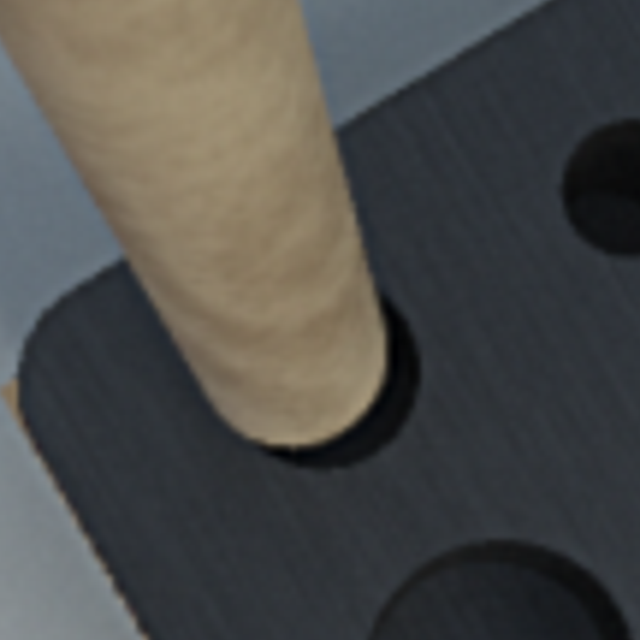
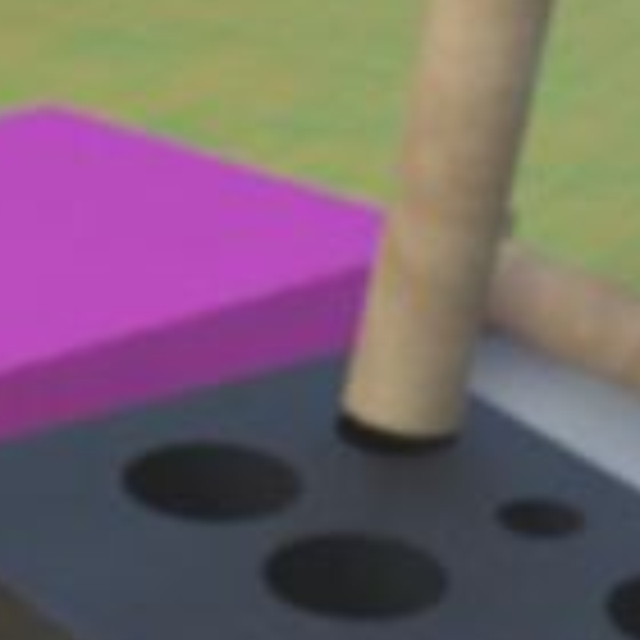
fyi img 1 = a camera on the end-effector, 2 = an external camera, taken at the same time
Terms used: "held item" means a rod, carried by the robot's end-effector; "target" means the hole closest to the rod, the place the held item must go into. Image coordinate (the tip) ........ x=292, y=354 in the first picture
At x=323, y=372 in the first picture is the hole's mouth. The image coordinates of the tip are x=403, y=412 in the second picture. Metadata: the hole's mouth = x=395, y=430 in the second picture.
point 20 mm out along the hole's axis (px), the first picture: x=312, y=319
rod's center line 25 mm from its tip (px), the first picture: x=242, y=233
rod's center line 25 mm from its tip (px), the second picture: x=440, y=239
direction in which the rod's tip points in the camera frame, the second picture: [-0.22, 0.95, 0.23]
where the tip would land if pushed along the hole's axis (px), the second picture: x=402, y=421
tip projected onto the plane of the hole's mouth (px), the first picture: x=293, y=357
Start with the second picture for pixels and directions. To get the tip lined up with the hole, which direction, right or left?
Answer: left
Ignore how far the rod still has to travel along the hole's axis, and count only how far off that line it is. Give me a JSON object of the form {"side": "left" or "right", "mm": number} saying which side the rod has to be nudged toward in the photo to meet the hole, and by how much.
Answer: {"side": "left", "mm": 0.8}
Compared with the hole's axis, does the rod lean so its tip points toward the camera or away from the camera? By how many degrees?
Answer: 6° toward
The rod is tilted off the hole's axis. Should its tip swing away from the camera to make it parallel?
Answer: yes
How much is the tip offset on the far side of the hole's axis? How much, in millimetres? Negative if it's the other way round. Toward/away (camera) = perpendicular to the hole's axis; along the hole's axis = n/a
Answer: 2.7
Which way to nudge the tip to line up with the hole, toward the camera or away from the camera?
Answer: toward
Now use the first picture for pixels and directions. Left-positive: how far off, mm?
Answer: 2.6 mm
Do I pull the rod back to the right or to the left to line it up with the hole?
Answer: right
